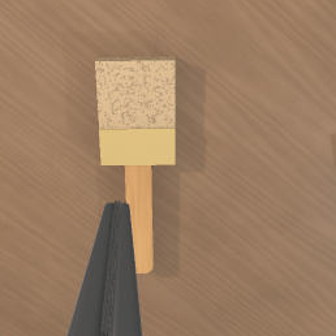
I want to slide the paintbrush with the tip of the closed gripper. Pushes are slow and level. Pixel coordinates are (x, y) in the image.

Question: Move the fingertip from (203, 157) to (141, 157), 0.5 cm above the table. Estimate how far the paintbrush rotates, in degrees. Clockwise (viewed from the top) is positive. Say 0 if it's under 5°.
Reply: 13
